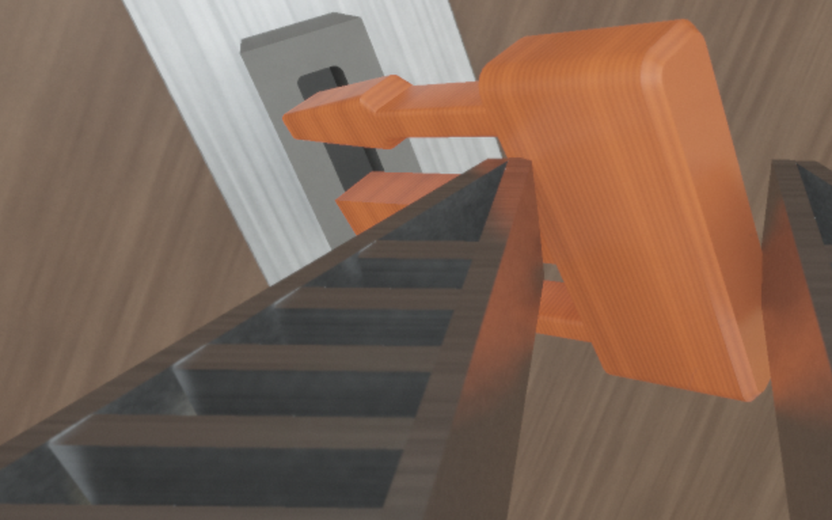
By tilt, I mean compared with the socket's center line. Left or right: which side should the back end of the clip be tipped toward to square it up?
Left
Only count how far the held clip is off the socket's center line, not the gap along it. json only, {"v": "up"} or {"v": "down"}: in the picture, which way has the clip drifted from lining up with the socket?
{"v": "up"}
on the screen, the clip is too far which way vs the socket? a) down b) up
b
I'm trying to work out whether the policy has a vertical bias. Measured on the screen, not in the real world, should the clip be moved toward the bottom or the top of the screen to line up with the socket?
Bottom
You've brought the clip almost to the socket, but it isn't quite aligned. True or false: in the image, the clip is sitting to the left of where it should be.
True
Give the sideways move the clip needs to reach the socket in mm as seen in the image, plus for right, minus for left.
+3 mm
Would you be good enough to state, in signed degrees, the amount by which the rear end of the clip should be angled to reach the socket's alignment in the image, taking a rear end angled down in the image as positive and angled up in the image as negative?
+6°
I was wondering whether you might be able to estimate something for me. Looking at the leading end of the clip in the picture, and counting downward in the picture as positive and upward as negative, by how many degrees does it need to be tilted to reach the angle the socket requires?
-6°
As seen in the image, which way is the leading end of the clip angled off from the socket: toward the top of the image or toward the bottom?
bottom
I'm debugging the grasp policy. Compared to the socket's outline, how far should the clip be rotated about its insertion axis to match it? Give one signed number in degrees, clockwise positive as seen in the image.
8°
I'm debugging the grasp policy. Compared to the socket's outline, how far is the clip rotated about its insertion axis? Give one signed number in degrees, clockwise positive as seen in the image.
-8°
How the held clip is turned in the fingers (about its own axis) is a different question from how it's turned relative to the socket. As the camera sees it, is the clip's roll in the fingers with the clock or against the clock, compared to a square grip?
against the clock
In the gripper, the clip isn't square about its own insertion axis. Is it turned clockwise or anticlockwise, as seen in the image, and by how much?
anticlockwise, 33°
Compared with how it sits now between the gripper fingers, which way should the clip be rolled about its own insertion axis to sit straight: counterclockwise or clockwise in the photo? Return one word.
clockwise
